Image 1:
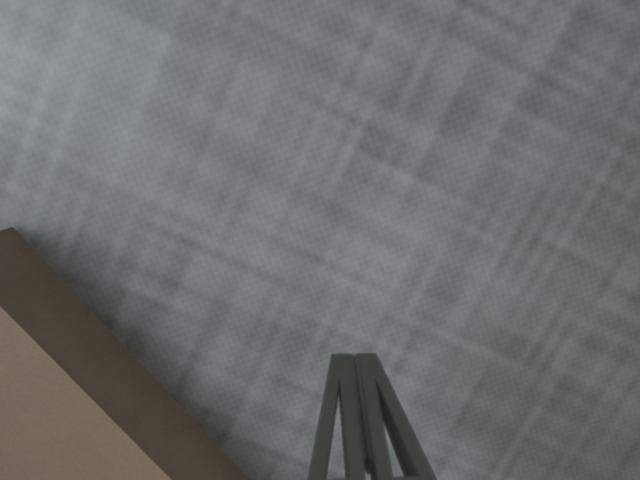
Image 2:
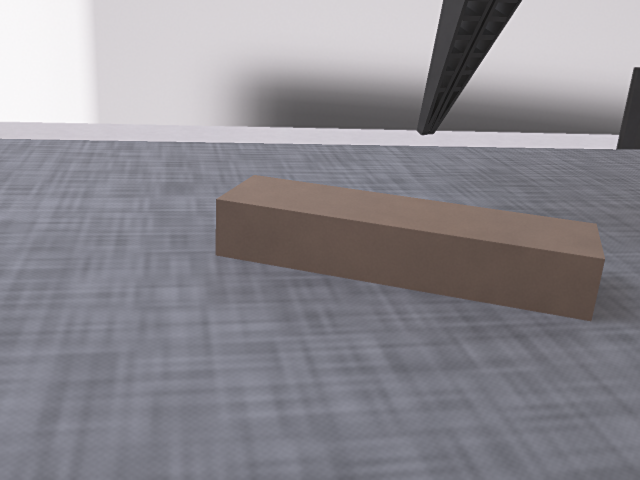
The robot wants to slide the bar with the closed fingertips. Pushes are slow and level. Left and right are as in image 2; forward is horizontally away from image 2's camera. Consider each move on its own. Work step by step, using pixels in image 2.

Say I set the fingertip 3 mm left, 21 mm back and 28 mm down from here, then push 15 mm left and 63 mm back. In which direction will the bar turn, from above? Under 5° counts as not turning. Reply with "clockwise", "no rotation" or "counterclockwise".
Center of mass: (403, 239)
Path: (418, 194) to (403, 234)
The line of the push goes through the center of mass.
That leaves almost no lever to turn it.
Answer: no rotation

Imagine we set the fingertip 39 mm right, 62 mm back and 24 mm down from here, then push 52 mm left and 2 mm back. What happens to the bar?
Center of mass: (403, 239)
Path: (522, 217) to (410, 211)
Looking along the push, its line passes 18 mm right of the center of mass.
The fingertip meets that side 72° from head-on, so it slides along it, and the force ends up near the center of mass.
Answer: It slides along with almost no turn.

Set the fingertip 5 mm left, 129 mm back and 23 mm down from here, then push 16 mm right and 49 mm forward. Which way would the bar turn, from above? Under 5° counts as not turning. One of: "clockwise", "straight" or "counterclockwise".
Center of mass: (403, 239)
Path: (455, 265) to (472, 224)
Looking along the push, its line passes 27 mm right of the center of mass.
Pushing on the right turns it counterclockwise.
Answer: counterclockwise
